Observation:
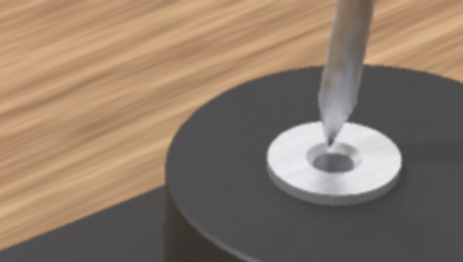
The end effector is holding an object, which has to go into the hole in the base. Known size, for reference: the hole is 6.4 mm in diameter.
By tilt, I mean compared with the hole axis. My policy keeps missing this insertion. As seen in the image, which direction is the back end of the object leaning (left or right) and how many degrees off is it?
Right, 5 degrees

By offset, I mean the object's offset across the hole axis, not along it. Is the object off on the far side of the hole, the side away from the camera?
Yes

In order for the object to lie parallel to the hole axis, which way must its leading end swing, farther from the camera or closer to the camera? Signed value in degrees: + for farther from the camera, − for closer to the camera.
-5

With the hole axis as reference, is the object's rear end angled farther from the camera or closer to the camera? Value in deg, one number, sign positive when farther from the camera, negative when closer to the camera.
-5

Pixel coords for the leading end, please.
(328, 145)

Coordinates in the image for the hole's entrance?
(334, 157)

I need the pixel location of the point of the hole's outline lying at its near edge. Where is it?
(333, 168)

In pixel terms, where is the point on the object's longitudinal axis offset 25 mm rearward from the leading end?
(354, 8)

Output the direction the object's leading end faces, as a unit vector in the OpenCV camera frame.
[-0.07, 0.65, 0.75]

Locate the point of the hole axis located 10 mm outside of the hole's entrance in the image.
(338, 100)

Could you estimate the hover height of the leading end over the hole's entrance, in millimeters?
0 mm

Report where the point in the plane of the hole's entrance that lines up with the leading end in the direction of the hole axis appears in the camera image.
(328, 146)

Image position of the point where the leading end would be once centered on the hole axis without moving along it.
(334, 156)
